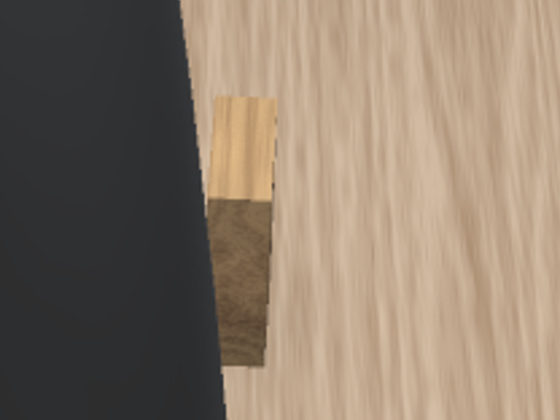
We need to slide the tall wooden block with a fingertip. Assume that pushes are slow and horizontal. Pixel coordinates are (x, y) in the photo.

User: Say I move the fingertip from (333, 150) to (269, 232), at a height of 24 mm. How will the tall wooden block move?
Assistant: It slides along with almost no turn.
